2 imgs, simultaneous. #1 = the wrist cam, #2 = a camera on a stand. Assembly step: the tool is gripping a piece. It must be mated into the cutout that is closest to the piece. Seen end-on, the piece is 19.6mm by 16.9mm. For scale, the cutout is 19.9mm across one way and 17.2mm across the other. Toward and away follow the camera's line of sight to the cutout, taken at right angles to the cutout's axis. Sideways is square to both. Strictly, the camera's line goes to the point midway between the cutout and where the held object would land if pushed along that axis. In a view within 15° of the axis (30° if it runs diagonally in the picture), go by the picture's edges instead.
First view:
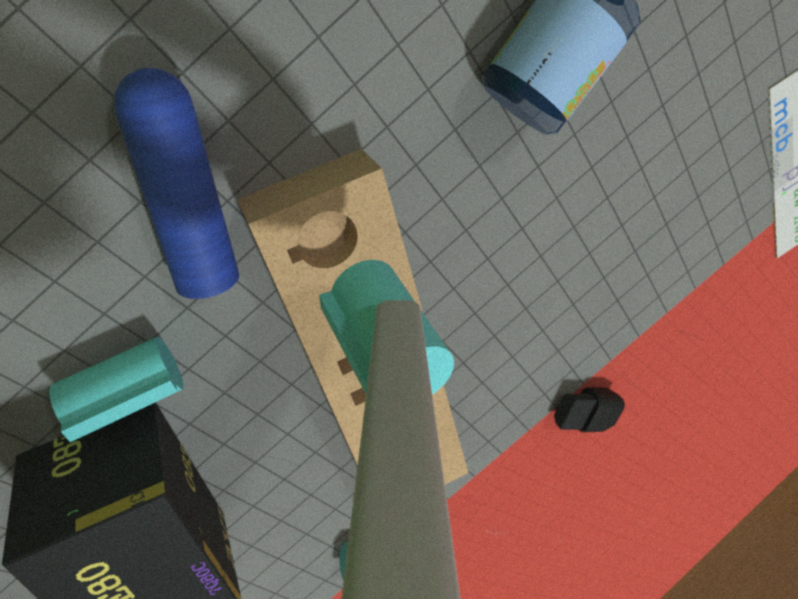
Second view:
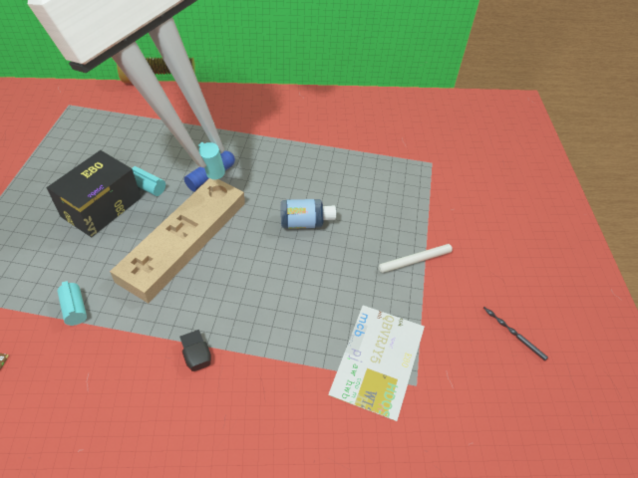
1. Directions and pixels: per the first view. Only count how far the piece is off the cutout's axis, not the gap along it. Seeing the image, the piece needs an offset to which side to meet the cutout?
The left
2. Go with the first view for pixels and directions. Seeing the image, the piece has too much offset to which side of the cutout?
The right
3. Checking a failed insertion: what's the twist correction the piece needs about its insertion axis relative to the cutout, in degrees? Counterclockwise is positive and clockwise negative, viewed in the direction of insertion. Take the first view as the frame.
11°
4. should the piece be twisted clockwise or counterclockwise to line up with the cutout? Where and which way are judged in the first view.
counterclockwise
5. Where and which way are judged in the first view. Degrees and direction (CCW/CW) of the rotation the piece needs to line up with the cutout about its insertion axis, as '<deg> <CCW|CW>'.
11 CCW
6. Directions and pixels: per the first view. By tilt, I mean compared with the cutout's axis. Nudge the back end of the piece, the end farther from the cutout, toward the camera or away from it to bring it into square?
Toward the camera
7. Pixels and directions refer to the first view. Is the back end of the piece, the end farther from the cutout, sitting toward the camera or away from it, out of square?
Away from it
